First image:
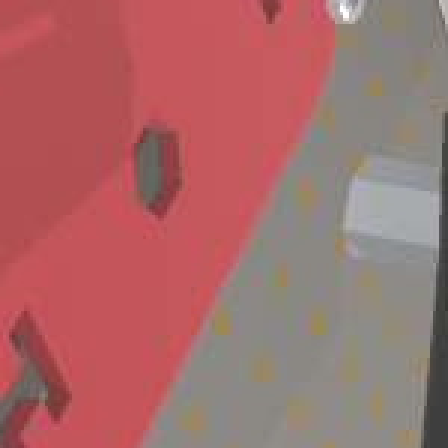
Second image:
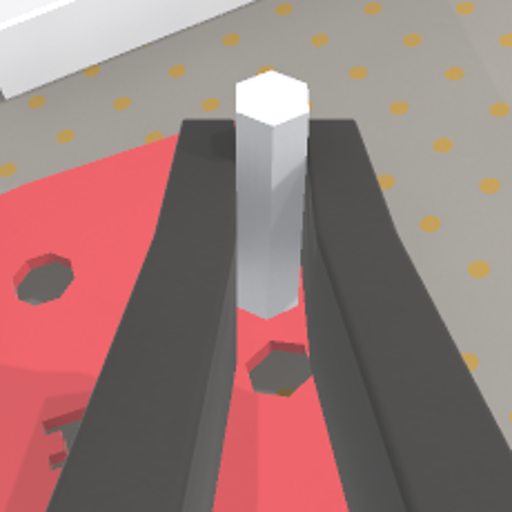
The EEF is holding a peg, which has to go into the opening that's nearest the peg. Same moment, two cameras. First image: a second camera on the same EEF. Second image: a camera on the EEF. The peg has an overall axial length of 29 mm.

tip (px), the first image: (359, 205)
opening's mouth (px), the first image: (157, 167)
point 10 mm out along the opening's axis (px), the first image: (264, 167)
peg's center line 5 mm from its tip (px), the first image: (419, 216)
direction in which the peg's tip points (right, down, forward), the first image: [-0.96, -0.17, 0.21]
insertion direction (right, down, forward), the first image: [-0.94, -0.01, 0.33]
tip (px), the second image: (265, 291)
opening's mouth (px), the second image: (279, 368)
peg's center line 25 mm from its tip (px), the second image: (271, 130)
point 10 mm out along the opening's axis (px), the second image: (264, 320)
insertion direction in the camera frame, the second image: [0.20, 0.68, 0.71]
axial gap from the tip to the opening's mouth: 19.4 mm
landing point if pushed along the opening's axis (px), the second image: (294, 387)
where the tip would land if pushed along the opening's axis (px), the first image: (145, 202)

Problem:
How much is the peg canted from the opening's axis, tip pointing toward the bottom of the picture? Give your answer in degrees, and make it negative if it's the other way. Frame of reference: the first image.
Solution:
-10

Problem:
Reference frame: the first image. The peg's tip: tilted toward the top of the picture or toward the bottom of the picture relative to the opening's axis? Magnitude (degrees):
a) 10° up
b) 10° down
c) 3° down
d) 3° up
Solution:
a

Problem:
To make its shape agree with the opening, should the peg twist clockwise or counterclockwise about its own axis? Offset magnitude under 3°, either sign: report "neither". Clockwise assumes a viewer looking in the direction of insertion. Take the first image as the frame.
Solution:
counterclockwise

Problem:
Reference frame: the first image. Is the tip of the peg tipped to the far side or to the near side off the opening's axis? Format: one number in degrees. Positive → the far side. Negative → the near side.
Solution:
-7

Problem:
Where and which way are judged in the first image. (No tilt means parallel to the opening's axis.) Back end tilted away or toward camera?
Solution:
away

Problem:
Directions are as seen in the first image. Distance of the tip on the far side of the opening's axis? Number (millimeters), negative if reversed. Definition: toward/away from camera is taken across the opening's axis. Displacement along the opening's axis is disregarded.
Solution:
-1.9

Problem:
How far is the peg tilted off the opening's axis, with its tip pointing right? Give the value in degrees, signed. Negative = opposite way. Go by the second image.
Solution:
-12

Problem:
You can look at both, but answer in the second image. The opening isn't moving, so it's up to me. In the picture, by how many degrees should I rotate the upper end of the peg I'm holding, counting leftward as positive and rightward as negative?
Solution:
12°
